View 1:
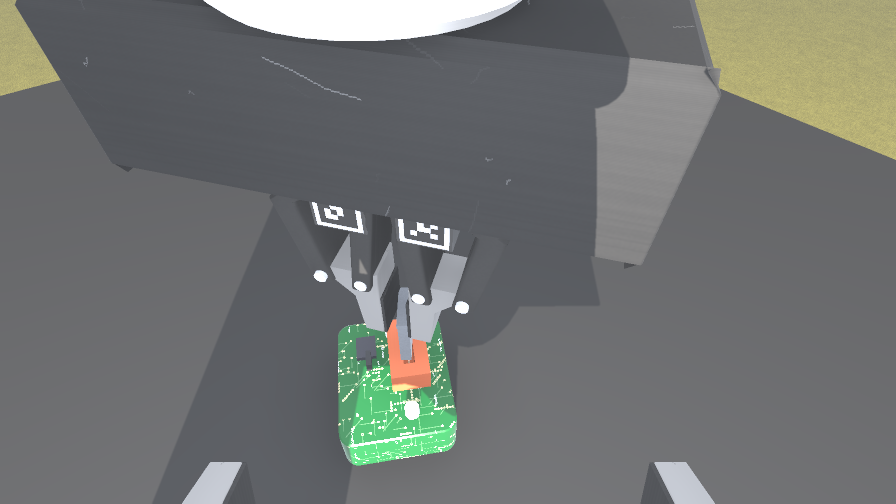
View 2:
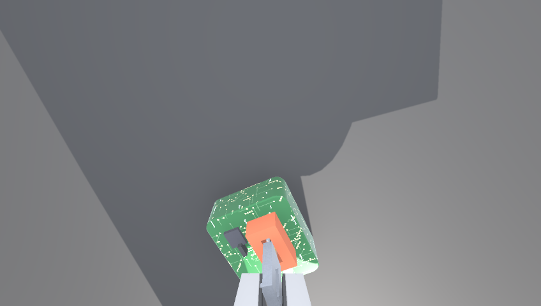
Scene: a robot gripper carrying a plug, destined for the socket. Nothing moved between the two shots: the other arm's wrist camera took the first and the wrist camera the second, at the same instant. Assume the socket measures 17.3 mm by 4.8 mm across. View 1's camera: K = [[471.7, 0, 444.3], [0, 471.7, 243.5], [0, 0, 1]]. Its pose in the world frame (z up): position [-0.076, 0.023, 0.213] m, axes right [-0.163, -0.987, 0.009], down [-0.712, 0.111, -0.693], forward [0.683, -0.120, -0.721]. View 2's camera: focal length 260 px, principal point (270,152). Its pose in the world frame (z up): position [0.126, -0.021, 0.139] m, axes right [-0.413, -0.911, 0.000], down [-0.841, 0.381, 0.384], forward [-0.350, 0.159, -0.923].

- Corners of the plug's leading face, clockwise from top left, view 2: (263,242), (271,240), (280,265), (272,267)
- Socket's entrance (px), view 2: (272,251)
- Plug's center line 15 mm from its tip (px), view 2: (272,278)
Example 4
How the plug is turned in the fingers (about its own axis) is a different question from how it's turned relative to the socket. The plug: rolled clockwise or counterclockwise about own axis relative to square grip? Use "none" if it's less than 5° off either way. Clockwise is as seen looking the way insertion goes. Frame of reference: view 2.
Counterclockwise
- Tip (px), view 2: (272,254)
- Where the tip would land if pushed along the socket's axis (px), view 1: (407,345)
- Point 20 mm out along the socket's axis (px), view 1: (404,319)
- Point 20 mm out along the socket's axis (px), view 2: (272,284)
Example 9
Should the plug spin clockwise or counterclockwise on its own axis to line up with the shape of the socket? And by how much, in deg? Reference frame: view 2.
8.5° counterclockwise
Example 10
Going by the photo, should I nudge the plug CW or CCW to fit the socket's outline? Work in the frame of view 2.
Nudge it 8.5° CCW.
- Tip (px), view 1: (407,342)
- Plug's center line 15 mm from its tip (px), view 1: (405,323)
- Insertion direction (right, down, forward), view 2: [0.00, -0.38, 0.92]
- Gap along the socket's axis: 2.1 mm
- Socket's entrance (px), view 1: (407,345)
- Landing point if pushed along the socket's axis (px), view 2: (272,251)
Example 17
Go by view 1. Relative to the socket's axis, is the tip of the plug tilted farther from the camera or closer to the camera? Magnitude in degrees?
0.0°
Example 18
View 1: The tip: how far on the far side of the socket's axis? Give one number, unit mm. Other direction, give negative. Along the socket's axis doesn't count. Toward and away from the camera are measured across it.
0.1
